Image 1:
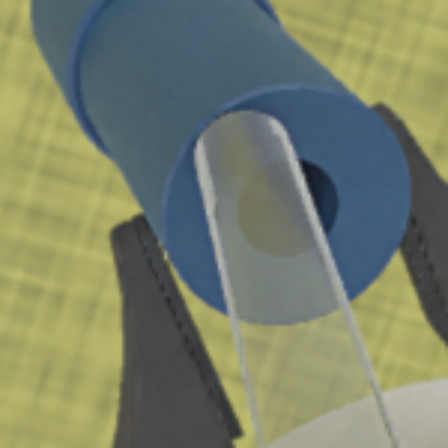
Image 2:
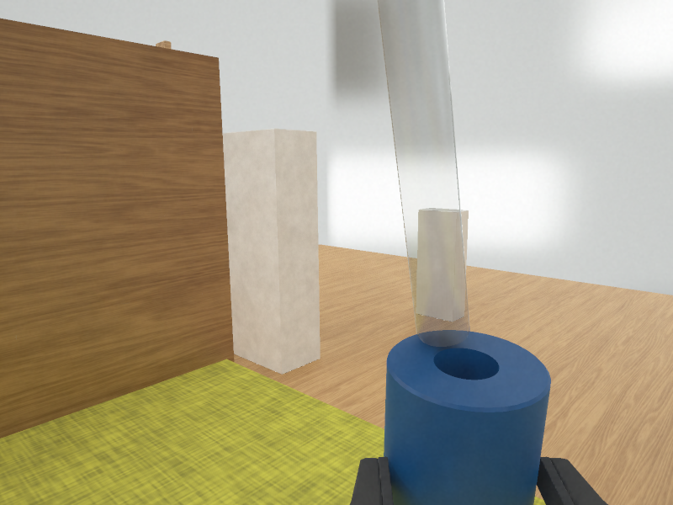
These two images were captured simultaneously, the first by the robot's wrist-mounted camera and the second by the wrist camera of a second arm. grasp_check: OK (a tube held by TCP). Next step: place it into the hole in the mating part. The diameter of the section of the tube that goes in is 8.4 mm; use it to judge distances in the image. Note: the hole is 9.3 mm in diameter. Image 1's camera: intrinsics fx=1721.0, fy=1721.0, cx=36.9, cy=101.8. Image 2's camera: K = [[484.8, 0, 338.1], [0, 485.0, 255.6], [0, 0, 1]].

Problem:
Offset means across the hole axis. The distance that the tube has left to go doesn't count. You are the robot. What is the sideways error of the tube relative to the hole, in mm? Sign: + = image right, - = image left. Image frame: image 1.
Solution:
-5 mm
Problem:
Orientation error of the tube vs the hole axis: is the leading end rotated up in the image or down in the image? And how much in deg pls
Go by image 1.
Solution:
Up, 5 deg
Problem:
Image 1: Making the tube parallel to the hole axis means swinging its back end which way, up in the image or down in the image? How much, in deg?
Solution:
Up, 5 deg
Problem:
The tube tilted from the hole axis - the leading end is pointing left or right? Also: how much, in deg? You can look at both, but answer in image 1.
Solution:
Right, 8 deg
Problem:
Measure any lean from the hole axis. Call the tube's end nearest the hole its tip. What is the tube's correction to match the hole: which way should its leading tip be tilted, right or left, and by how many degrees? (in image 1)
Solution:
Left, 8 degrees
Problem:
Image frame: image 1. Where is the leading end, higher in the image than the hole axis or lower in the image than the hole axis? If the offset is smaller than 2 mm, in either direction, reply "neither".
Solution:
Higher
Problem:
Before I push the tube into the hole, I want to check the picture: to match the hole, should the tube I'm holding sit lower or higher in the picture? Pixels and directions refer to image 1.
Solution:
lower
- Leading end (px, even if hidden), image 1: (242, 151)
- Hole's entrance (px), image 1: (288, 208)
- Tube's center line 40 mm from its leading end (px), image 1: (311, 390)
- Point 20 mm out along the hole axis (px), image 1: (358, 296)
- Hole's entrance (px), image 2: (465, 362)
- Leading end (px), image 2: (443, 334)
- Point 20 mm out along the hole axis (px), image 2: (477, 229)
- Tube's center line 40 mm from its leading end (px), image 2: (417, 69)
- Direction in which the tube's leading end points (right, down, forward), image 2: [0.15, 0.94, 0.31]
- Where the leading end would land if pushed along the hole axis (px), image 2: (443, 340)
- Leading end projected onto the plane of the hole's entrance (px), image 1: (239, 147)
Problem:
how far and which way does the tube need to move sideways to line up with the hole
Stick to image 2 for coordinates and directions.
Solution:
4 mm right
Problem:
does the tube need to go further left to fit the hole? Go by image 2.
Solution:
no
